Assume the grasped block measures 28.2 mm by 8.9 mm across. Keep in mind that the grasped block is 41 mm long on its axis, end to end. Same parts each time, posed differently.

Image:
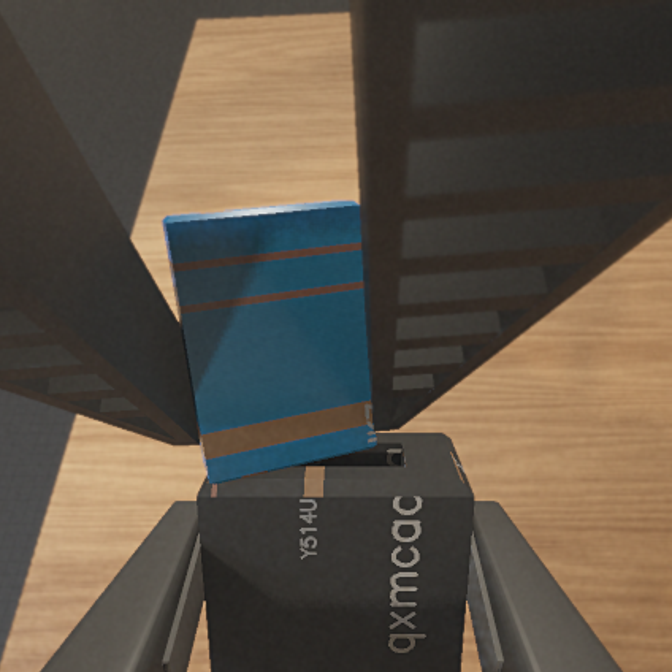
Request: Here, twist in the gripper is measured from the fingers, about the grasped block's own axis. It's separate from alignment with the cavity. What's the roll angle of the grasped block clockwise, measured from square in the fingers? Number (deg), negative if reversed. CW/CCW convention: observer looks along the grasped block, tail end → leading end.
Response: -20

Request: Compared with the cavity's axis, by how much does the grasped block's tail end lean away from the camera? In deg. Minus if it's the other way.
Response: 0

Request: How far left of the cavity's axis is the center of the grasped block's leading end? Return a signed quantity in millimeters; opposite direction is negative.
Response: +5.5

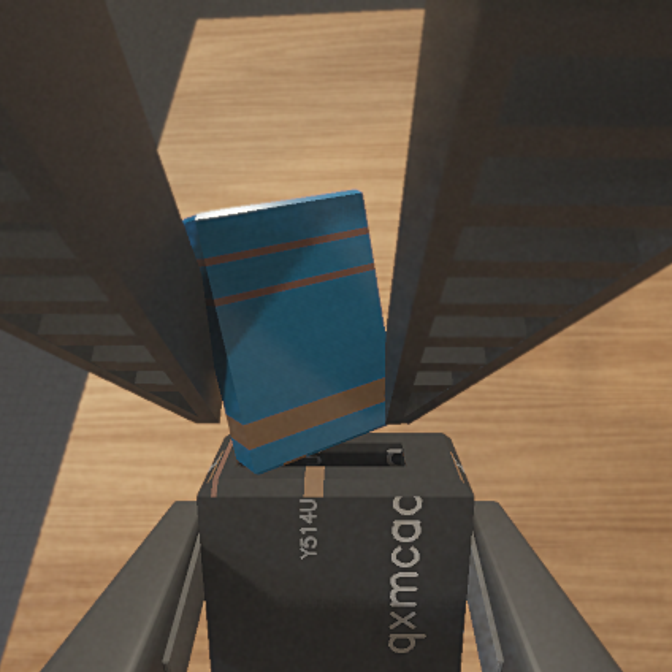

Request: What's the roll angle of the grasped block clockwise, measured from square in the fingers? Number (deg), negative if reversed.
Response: -30

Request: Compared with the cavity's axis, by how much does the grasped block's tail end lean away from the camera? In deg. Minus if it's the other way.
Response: +3

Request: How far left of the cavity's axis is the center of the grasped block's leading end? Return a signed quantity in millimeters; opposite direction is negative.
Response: +0.2

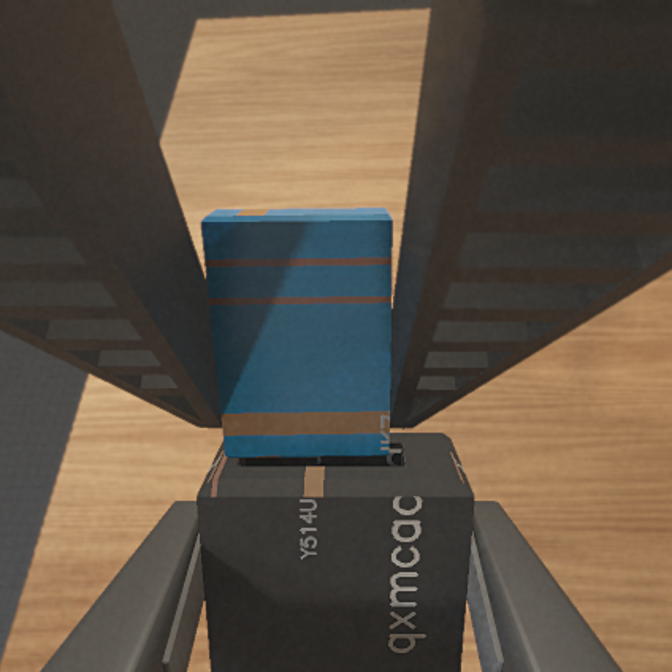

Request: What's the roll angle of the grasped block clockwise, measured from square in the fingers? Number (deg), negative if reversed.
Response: 0

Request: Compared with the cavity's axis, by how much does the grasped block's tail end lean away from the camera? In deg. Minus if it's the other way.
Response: -5

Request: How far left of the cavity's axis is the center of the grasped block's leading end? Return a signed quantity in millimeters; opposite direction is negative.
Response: +2.3

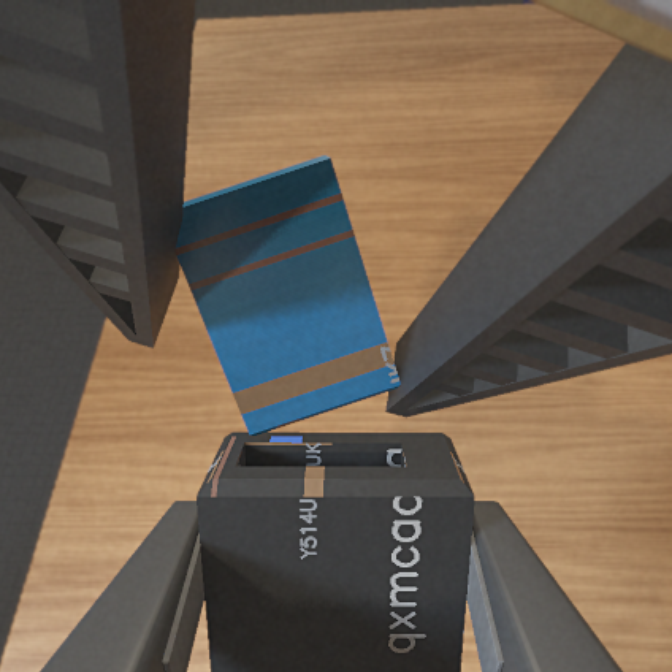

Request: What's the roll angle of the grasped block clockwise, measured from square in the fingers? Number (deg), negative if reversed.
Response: +1

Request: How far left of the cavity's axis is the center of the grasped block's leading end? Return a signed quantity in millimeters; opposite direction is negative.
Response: -0.6

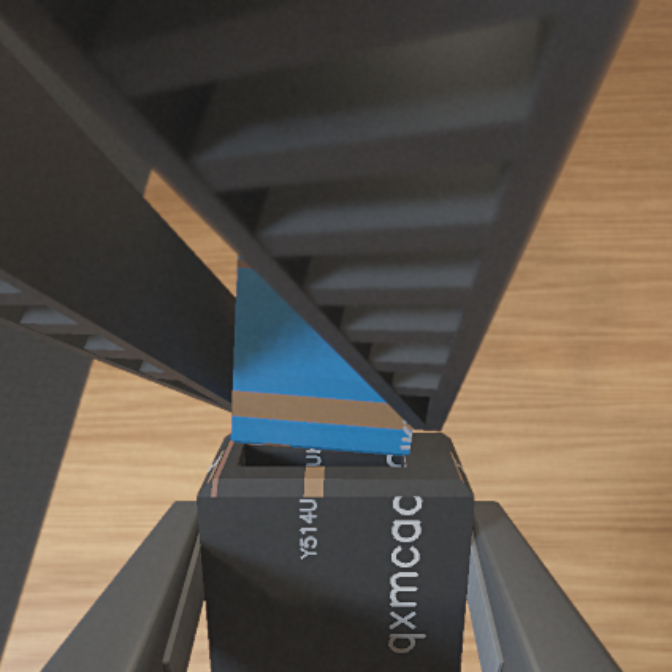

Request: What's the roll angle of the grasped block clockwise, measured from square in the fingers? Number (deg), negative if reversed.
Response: -26

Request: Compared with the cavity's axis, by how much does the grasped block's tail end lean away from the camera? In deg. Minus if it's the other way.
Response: 0

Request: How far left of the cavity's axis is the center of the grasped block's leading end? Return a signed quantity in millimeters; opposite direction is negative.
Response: +0.2

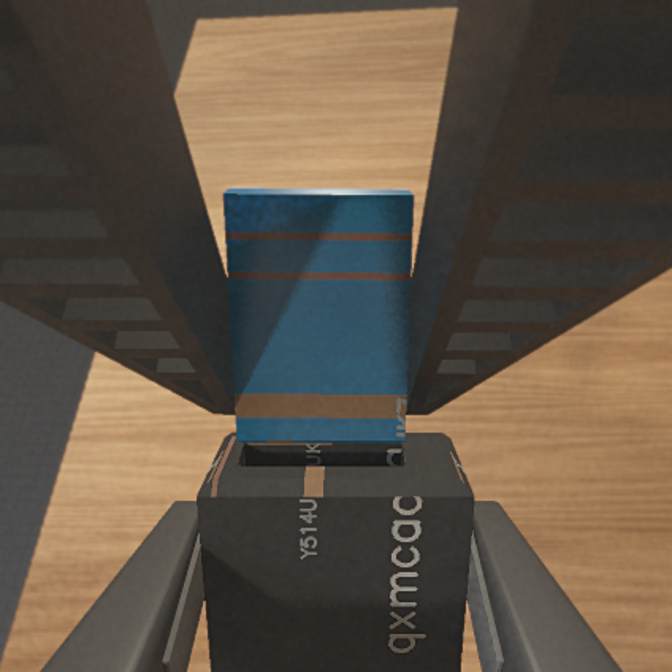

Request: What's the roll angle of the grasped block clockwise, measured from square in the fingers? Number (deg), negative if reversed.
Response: 0

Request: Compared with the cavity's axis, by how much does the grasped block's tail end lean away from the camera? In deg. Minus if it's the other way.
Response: 0

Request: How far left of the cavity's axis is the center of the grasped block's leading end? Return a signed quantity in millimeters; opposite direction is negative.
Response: 0.0

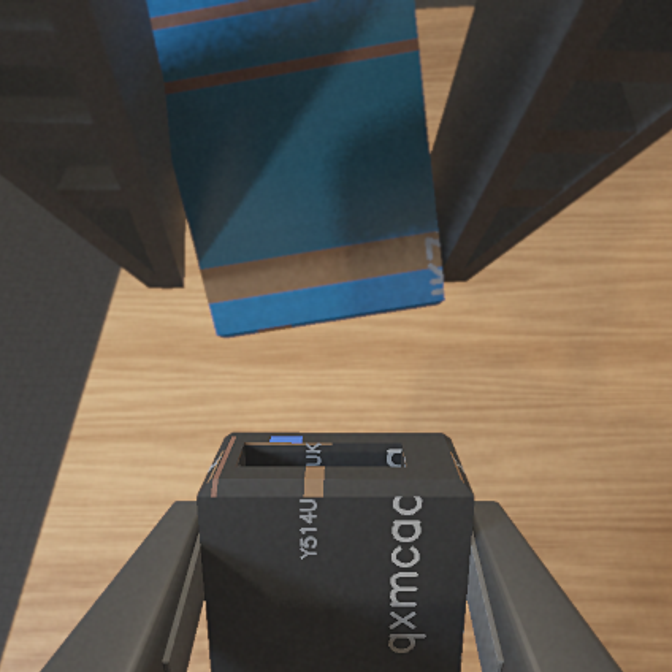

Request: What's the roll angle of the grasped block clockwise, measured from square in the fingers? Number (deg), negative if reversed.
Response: +7

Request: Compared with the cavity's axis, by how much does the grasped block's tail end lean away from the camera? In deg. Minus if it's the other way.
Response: -4

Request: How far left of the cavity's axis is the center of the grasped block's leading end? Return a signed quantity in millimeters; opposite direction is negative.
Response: -1.5

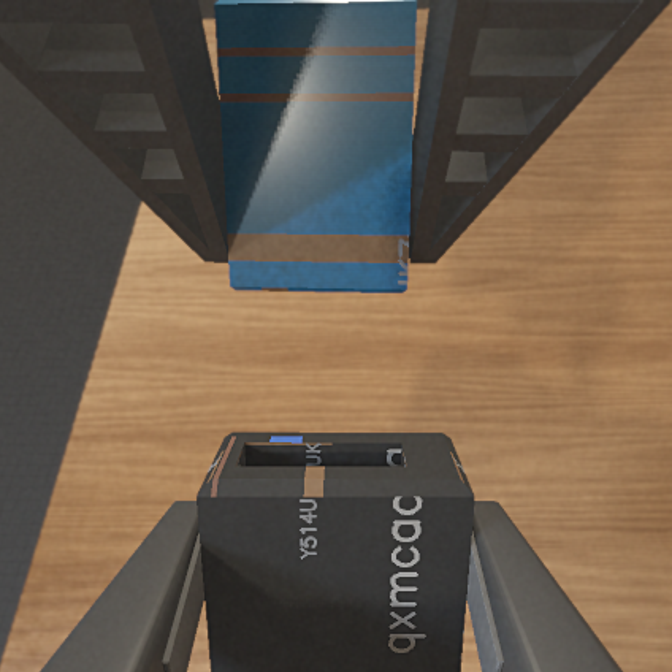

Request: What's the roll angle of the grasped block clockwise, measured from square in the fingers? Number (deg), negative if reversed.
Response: +5

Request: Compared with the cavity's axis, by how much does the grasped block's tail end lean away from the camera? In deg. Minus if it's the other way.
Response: +1

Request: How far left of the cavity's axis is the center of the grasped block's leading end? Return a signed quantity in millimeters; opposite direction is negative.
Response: -0.1
